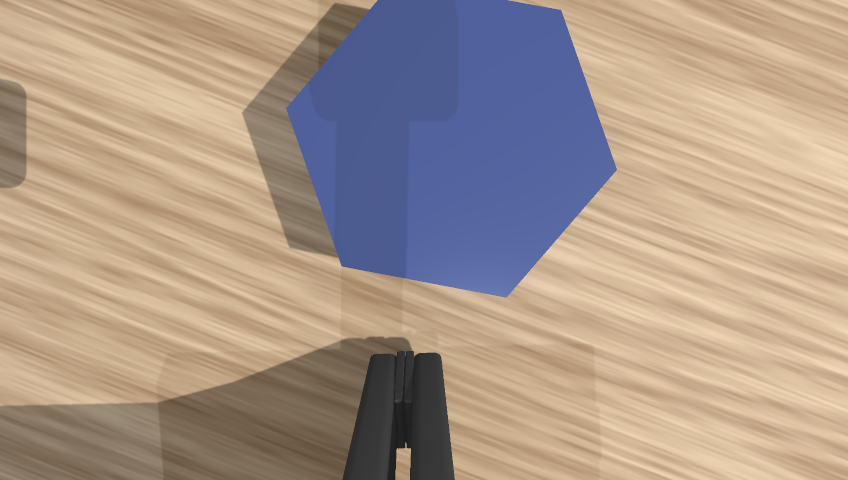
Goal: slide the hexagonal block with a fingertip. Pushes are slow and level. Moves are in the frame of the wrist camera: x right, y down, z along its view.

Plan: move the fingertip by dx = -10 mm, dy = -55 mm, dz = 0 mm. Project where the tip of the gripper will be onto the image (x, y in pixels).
(363, 133)

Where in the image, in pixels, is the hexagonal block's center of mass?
(449, 147)

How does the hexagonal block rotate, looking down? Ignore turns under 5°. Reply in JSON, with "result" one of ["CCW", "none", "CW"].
{"result": "CW"}

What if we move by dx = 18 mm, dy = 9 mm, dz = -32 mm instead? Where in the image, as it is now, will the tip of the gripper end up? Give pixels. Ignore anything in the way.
(503, 467)

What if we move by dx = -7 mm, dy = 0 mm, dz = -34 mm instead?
(360, 418)
